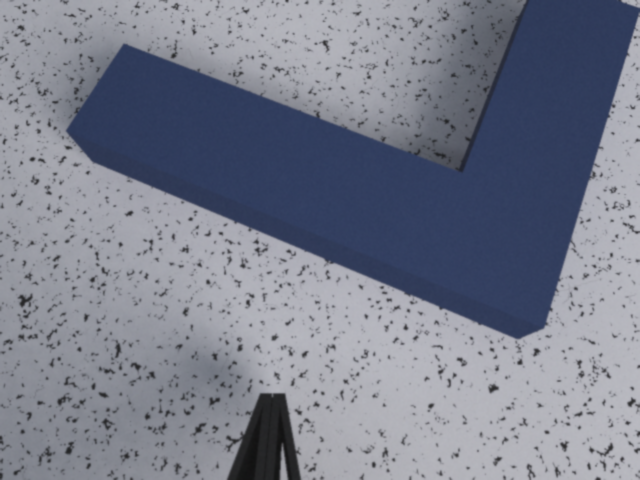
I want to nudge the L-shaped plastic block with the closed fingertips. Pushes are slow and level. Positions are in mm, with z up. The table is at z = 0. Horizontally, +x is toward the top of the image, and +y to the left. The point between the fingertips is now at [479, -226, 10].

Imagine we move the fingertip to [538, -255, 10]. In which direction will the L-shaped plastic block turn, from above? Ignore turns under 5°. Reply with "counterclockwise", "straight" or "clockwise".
straight
